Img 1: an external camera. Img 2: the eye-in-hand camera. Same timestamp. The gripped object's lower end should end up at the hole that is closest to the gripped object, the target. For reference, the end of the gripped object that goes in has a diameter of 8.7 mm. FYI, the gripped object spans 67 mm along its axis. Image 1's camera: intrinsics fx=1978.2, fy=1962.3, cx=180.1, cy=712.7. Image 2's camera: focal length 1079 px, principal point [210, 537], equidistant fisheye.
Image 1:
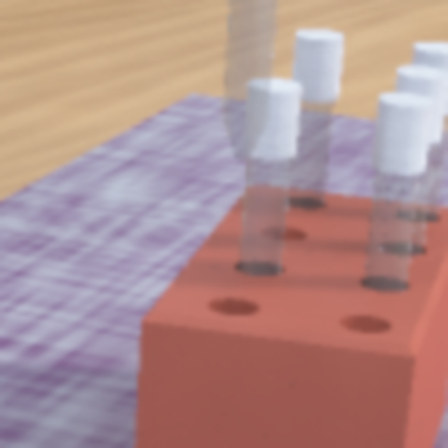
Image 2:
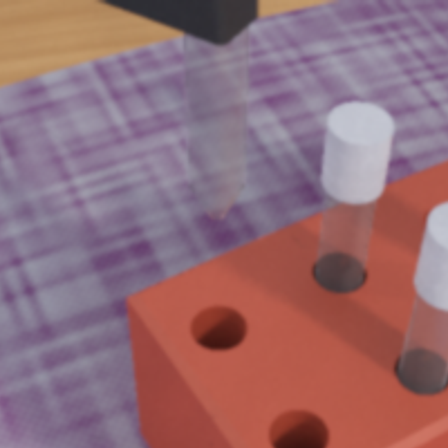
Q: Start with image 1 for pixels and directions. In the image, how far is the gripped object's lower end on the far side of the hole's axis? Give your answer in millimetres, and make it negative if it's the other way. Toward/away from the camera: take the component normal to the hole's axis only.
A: 0
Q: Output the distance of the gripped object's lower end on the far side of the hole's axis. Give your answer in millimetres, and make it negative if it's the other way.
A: 0
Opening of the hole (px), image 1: [233, 306]
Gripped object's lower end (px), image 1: [242, 159]
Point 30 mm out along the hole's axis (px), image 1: [245, 153]
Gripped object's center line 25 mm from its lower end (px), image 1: [252, 21]
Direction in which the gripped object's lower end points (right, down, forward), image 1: [-0.06, 0.86, 0.51]
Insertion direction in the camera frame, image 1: [-0.06, 0.86, 0.51]
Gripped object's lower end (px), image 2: [216, 214]
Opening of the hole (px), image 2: [218, 328]
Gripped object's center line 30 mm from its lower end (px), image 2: [216, 66]
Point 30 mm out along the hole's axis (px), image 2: [219, 211]
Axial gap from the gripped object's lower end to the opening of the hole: 29 mm
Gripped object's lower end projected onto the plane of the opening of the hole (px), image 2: [216, 326]
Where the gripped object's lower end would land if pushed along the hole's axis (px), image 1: [231, 306]
